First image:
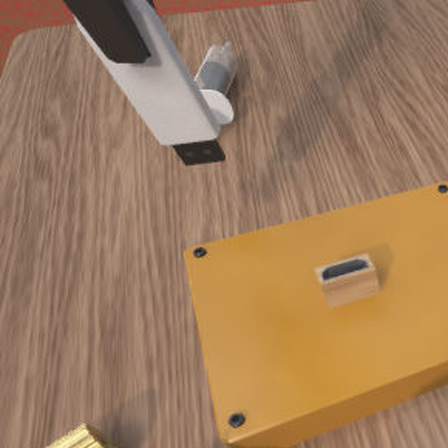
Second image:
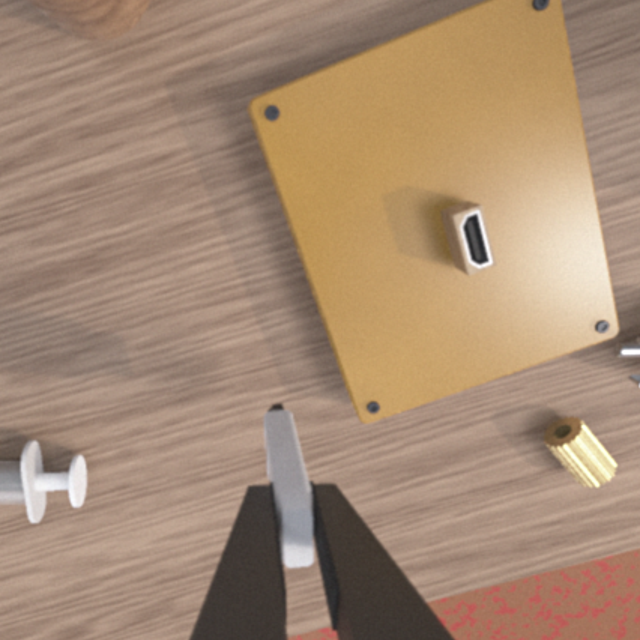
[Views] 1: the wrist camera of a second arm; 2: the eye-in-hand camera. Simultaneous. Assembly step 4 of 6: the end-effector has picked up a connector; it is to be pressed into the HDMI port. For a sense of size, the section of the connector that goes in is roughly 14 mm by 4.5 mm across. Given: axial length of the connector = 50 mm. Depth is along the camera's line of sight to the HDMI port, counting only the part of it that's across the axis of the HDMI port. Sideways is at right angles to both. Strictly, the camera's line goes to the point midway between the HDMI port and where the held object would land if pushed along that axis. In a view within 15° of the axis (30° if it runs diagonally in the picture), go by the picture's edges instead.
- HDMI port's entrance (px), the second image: (475, 240)
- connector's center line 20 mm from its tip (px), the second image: (283, 462)

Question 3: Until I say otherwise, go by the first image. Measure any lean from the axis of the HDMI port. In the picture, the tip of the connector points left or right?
right

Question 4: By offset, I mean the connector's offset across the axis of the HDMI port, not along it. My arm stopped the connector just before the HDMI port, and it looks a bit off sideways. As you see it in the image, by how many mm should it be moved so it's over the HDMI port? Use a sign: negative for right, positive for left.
-27.0 mm
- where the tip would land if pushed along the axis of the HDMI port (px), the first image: (212, 171)
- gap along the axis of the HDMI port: 0.44 cm
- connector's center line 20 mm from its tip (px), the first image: (171, 104)
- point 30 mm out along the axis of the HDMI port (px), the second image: (524, 262)
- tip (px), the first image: (206, 160)
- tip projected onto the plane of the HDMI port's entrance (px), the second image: (274, 417)

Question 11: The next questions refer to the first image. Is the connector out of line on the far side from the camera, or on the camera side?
On the far side from the camera, 70.4 mm.

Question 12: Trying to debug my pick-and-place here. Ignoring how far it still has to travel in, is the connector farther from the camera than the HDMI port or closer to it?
Farther
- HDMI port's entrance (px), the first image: (344, 268)
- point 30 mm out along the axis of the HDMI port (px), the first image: (318, 185)
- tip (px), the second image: (275, 424)
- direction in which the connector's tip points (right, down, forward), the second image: [-0.05, -0.42, 0.91]

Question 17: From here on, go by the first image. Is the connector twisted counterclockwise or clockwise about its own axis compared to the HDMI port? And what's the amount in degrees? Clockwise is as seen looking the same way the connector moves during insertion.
17.0° clockwise

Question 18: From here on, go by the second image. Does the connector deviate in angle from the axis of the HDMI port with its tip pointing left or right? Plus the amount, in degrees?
1.8° left

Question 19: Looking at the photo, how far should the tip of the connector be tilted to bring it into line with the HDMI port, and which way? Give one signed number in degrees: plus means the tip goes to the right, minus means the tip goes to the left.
1.8°
